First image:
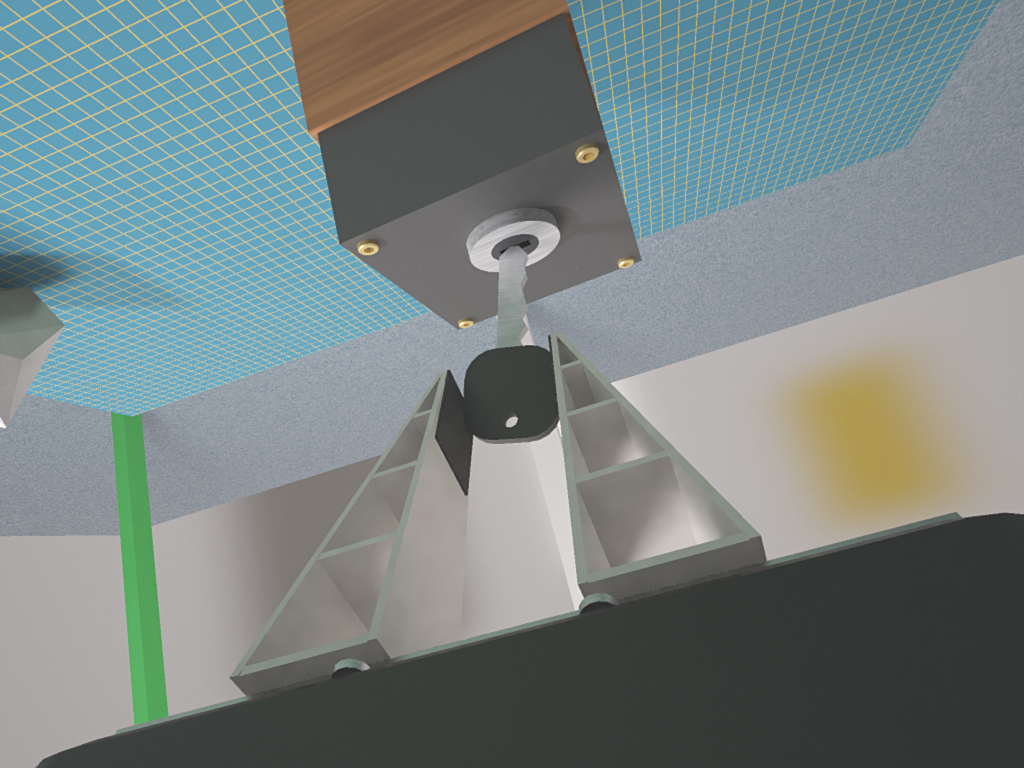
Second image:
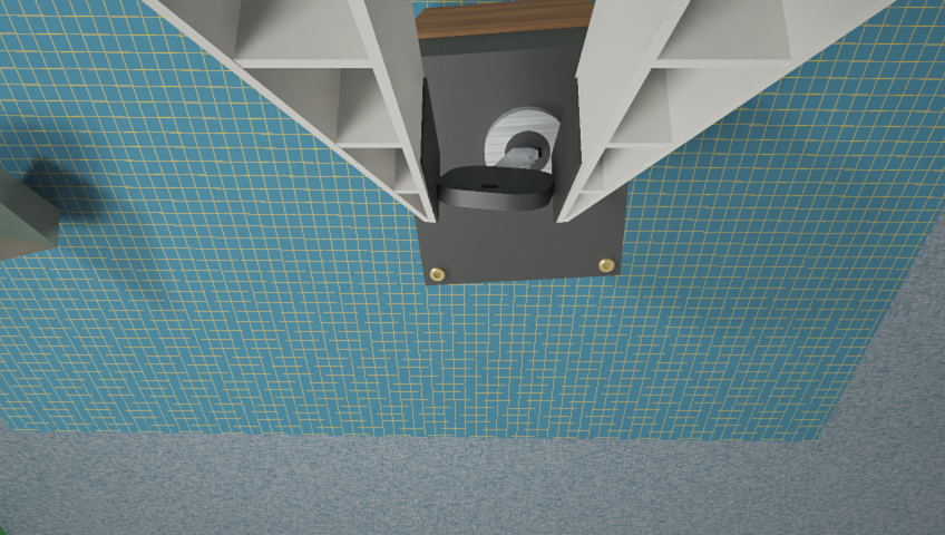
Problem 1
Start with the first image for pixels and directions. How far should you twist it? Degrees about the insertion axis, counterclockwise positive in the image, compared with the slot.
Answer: +4
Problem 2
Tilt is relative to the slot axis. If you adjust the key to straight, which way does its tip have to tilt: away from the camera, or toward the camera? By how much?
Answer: Toward the camera, 8 degrees
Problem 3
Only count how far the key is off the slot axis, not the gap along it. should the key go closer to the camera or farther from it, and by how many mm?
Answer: farther from the camera, 0.6 mm
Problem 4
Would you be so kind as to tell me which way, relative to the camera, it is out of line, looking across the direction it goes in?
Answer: Toward the camera
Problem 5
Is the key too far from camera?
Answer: No
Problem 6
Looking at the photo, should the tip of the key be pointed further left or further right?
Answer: It should be pointed further left.
